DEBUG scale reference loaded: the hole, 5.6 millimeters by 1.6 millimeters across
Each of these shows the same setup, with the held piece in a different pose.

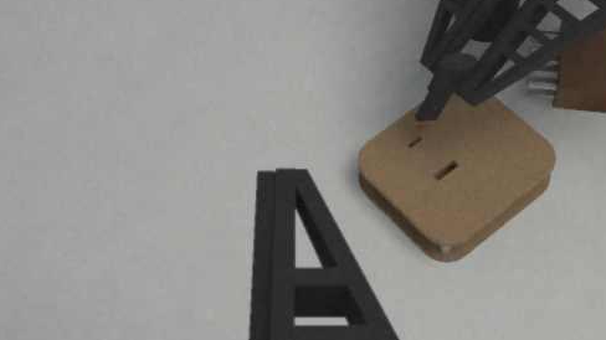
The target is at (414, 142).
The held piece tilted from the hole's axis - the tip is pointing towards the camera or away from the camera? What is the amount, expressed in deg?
6° away
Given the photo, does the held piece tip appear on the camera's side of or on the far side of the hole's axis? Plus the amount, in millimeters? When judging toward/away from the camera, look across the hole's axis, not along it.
1.6 mm to the far side
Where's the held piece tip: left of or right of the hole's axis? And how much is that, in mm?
0.4 mm right
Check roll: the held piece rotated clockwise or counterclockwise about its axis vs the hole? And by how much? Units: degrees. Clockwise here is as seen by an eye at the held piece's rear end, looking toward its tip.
28° clockwise
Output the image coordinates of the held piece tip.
(416, 133)
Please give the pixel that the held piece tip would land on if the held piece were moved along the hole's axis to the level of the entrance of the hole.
(416, 138)
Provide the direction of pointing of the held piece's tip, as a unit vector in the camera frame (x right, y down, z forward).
[-0.15, 0.37, 0.92]

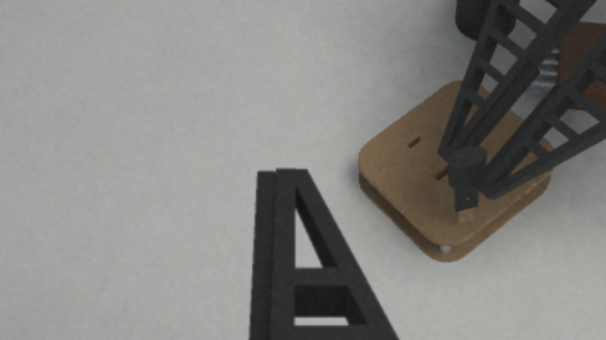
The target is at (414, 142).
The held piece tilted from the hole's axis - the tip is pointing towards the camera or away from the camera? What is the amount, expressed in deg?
8° away
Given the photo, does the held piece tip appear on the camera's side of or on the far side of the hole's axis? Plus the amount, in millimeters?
29.1 mm to the camera's side
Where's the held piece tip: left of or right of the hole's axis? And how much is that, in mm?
18.8 mm right
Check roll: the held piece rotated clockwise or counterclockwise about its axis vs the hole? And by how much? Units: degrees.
27° clockwise
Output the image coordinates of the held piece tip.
(465, 219)
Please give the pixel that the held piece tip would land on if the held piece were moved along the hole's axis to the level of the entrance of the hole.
(465, 223)
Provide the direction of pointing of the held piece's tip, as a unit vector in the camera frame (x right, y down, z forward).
[0.16, 0.38, 0.91]
